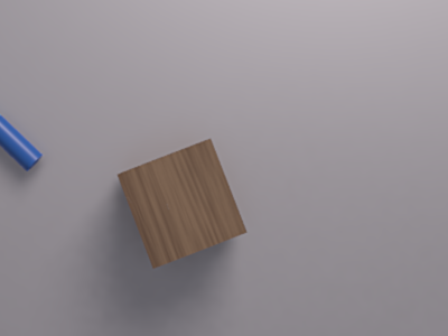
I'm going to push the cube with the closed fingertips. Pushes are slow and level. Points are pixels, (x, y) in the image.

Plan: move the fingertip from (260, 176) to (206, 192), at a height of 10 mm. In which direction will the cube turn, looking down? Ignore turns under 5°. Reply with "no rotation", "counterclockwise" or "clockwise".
no rotation
